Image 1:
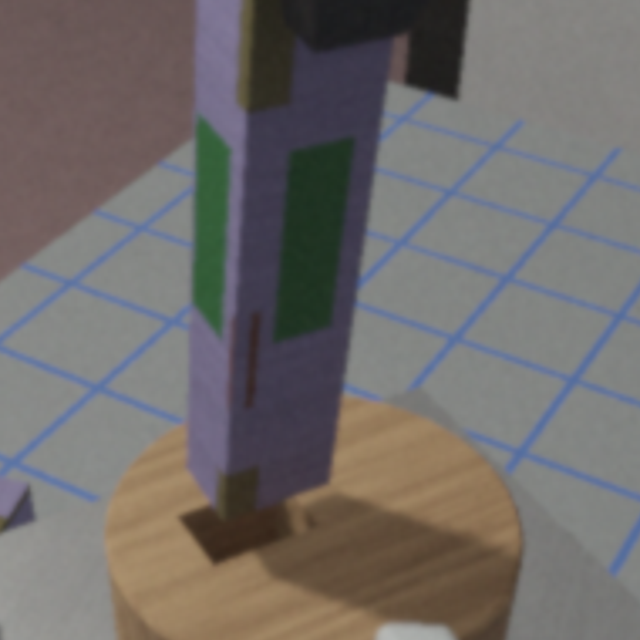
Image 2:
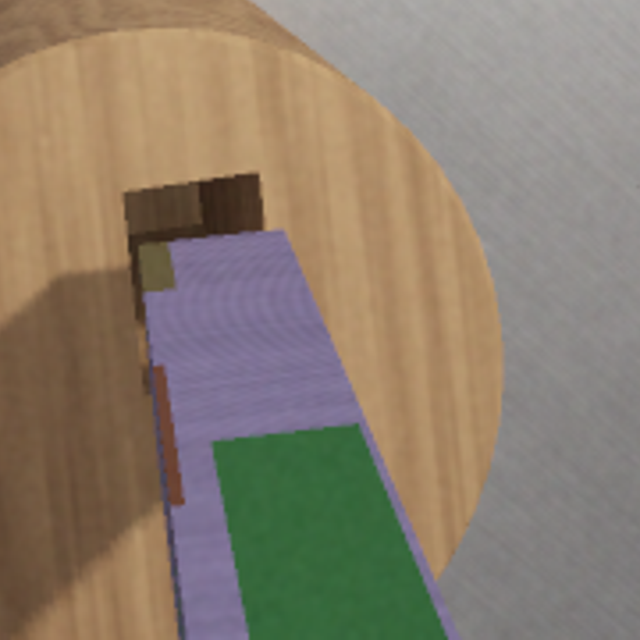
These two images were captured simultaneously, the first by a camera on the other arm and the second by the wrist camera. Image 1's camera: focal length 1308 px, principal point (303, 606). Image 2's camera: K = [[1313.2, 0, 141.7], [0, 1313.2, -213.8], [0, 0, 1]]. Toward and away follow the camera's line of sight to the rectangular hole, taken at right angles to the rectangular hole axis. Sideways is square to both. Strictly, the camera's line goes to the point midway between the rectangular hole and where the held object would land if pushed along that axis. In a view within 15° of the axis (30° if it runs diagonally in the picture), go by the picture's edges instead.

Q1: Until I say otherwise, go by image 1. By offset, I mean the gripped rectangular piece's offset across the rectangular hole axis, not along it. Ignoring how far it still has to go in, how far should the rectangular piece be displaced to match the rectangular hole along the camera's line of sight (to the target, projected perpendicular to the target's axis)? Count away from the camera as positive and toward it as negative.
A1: -0.8 mm
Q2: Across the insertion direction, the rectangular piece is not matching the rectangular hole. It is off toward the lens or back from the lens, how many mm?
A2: Back from the lens, 0.8 mm.
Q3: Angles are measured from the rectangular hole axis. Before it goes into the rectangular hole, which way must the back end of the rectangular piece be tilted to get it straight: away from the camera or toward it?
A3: The back end must be tilted 4° away from the camera.
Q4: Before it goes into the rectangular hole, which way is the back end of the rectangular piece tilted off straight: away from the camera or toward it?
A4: The back end is tilted 4° toward the camera.
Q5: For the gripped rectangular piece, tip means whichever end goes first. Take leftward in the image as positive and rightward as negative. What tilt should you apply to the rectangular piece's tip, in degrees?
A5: -3°
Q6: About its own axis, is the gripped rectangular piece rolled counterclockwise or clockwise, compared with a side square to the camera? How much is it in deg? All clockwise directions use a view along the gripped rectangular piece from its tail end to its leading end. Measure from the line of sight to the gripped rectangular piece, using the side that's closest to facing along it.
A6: counterclockwise, 32°
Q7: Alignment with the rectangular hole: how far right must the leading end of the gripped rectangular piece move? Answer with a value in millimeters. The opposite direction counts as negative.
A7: -1.7
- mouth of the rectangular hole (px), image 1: (247, 520)
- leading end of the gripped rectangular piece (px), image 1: (258, 475)
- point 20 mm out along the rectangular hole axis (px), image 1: (247, 422)
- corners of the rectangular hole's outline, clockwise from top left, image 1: (176, 516), (279, 478), (318, 525), (213, 566)
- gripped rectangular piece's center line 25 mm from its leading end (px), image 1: (268, 350)
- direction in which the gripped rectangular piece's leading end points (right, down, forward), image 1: [-0.09, 0.63, 0.77]
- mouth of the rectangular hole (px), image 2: (202, 283)
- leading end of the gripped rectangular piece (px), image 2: (220, 344)
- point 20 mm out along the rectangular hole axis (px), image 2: (247, 382)
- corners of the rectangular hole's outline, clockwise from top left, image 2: (122, 191), (259, 171), (280, 372), (144, 396)
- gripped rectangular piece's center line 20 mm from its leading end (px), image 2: (252, 474)
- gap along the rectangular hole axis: 8.9 mm
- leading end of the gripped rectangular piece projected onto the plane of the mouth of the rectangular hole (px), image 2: (202, 303)
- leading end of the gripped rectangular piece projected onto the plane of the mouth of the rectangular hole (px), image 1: (257, 517)
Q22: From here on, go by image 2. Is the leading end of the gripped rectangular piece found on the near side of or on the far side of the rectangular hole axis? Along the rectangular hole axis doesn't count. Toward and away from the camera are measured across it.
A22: far side
